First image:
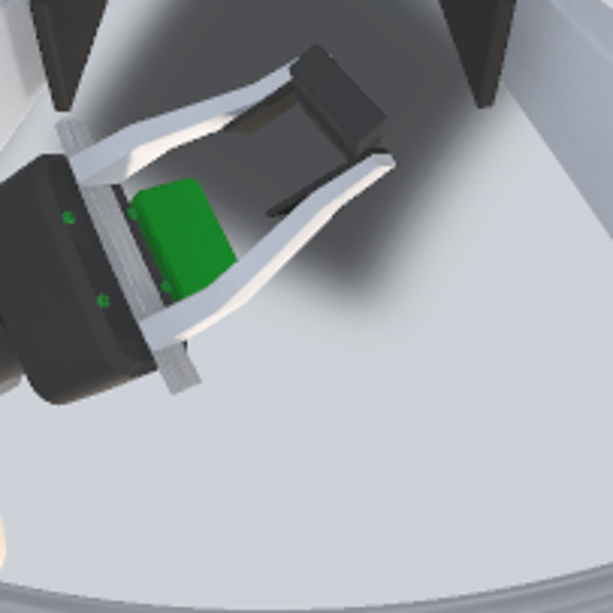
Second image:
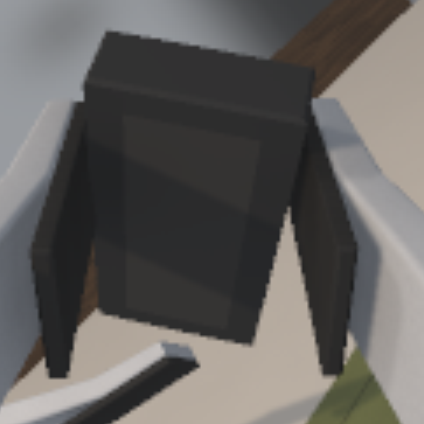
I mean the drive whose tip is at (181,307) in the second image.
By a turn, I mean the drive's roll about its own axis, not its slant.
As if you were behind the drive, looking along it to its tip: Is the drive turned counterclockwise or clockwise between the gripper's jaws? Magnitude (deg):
12° clockwise
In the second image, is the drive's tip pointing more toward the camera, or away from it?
away
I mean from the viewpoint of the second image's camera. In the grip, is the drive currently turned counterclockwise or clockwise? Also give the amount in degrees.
12° clockwise
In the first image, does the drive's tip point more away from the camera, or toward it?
toward
